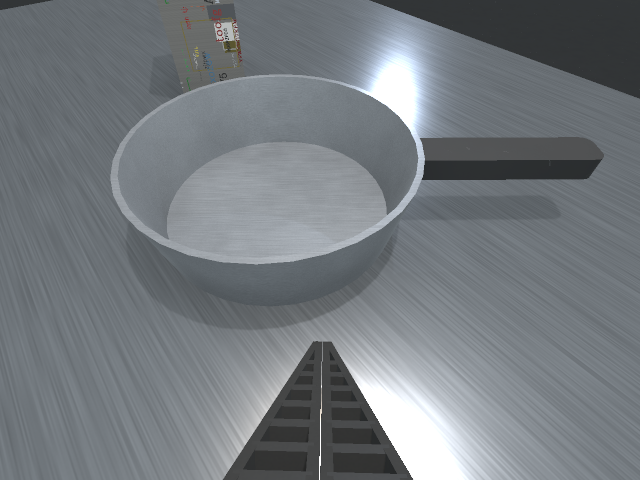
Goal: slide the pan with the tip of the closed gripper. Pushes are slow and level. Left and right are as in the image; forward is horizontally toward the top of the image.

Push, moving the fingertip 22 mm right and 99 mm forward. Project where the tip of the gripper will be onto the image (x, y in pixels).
(358, 187)

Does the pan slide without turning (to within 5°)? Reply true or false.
false

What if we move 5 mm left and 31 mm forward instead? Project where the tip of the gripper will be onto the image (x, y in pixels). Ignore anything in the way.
(312, 285)

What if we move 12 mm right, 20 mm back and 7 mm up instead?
(356, 396)

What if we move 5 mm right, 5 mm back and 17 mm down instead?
(332, 378)

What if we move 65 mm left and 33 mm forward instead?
(181, 282)

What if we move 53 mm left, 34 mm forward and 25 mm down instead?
(218, 306)

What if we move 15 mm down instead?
(321, 364)

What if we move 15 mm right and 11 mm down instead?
(357, 360)

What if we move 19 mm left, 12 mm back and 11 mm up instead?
(269, 368)
